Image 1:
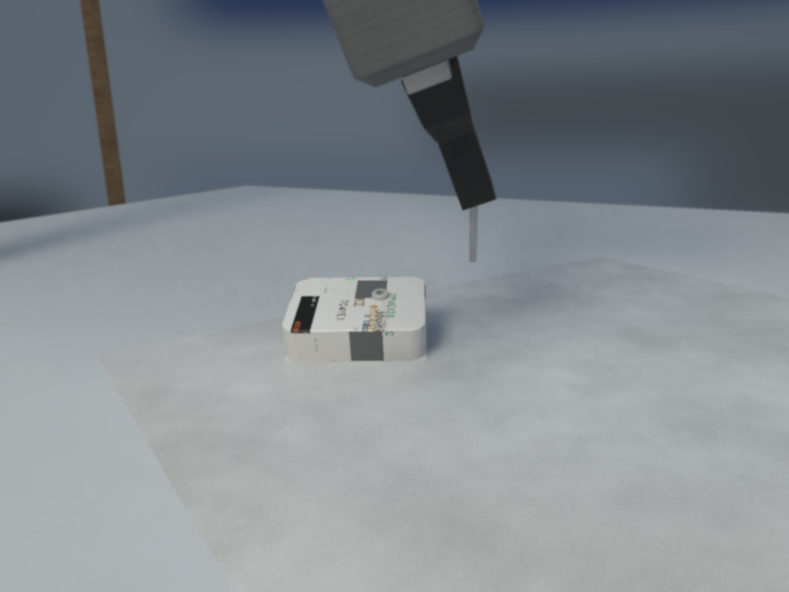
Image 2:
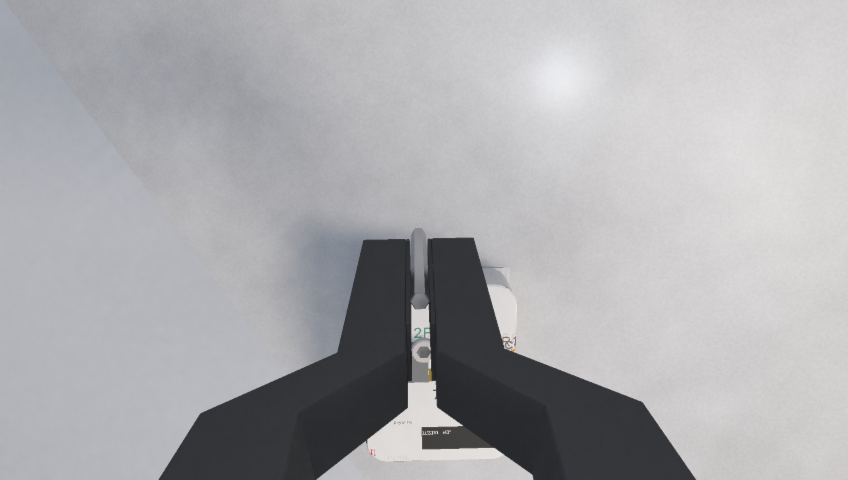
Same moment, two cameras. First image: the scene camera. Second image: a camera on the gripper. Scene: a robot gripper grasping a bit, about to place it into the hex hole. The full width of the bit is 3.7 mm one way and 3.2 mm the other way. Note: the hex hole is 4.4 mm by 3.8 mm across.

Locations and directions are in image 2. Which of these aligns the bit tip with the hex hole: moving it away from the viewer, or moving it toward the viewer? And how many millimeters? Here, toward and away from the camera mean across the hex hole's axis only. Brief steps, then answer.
Image 2: tip at [418, 234], hex hole at [423, 352]
Image 1: tip at [472, 260], hex hole at [380, 292]
Let g be the gap along the axis, d the offset away from image 2's camera, and s the offset to the right in image 2
s ≈ -0.5 mm
In image 2 it looks -29.8 mm out along the axis: 0.46 g + 0.89 d = -29.8
In image 1 it looks 11.5 mm out along the axis: 0.87 g + 0.04 d - 0.48 s = 11.5
Solving: g = 14.8 mm, d = -41.2 mm
Final answer: Away, 41.2 mm
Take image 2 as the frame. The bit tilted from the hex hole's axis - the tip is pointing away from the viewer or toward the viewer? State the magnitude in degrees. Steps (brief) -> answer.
Tip at [418, 234]
30 mm back along its center line: [419, 272]
If it were straight, that would be at [419, 272]
The difference has a component of 0.0 px toward the viewer
At about 4.6 px/mm, that's 0.0 / 4.6 = 0.0 mm
Its rear end leans asin(0.0 / 30) = 0° that way
Final answer: 0°
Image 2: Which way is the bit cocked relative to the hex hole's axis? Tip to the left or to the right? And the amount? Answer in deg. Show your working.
Tip at [418, 234]
30 mm back along its center line: [419, 272]
If it were straight, that would be at [419, 272]
The difference has a component of 0.0 px to the right
At about 4.87 px/mm, that's 0.0 / 4.87 = 0.0 mm
Its rear end leans asin(0.0 / 30) = 0° that way
Final answer: 0°
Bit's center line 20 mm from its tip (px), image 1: [473, 218]
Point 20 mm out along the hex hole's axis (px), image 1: [378, 252]
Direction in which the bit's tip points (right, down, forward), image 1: [0.04, 0.87, 0.49]
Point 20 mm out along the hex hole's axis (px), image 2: [424, 387]
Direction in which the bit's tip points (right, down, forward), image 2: [-0.02, -0.28, 0.96]
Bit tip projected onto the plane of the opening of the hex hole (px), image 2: [418, 220]
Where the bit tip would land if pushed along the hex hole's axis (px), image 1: [472, 290]
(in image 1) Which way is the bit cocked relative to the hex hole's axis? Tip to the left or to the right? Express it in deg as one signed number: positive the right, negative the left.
0
